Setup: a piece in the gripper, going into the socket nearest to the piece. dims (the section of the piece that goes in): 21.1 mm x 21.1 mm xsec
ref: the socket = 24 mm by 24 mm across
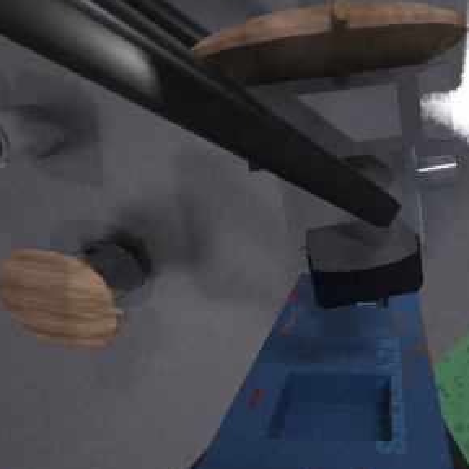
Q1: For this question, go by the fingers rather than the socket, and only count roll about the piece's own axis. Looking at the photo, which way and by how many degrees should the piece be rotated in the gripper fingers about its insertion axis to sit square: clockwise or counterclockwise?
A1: clockwise, 10.4°
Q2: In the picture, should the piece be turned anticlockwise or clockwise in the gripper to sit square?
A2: clockwise
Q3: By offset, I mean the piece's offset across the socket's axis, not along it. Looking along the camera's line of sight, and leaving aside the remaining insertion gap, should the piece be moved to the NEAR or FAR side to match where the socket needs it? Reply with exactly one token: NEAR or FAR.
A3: NEAR
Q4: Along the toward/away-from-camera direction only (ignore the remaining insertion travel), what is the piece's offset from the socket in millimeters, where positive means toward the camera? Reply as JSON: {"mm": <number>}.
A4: {"mm": -10.2}
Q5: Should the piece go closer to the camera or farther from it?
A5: Closer
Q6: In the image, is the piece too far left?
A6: No
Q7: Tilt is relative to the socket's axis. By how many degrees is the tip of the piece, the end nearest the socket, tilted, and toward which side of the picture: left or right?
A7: 9.7° to the right
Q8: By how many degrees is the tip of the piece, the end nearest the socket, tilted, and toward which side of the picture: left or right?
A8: 9.7° to the right
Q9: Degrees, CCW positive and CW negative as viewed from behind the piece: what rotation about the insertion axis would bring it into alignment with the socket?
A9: -10.0°
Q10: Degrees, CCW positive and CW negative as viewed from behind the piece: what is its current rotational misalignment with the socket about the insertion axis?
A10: 10.0°
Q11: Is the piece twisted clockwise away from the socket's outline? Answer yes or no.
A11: No
